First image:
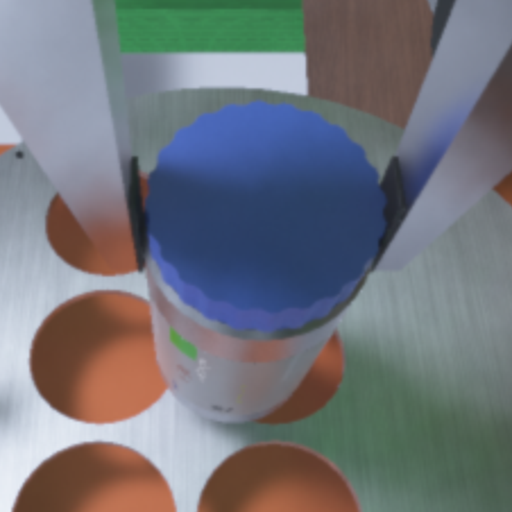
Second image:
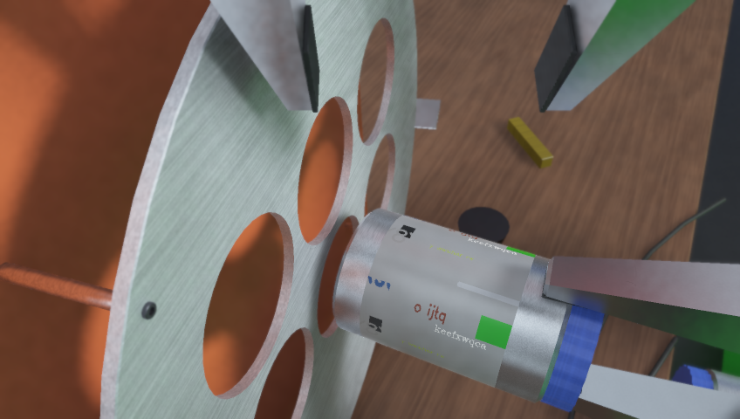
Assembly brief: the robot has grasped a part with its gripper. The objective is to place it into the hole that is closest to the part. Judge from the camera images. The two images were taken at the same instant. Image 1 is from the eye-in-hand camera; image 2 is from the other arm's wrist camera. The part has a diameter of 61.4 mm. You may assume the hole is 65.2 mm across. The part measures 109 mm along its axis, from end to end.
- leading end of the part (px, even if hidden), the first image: (230, 351)
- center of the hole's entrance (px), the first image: (270, 353)
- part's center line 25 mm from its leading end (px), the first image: (236, 328)
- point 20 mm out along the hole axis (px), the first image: (276, 331)
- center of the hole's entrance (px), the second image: (340, 276)
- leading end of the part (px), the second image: (359, 267)
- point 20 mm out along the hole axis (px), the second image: (377, 284)
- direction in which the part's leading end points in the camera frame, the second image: [-0.91, -0.28, 0.31]
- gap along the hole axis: 13.1 mm
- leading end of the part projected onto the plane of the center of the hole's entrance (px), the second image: (334, 261)
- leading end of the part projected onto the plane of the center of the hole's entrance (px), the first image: (229, 364)
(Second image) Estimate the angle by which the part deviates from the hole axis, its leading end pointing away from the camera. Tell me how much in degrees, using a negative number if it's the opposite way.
4
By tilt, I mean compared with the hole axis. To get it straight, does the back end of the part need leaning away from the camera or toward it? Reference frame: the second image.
Away from the camera
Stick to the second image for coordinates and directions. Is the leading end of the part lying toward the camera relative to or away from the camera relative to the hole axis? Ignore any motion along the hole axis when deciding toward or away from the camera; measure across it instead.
toward
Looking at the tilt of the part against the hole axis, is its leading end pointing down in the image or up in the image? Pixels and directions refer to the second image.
up
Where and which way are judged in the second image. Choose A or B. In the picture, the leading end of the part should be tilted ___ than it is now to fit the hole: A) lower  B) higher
A
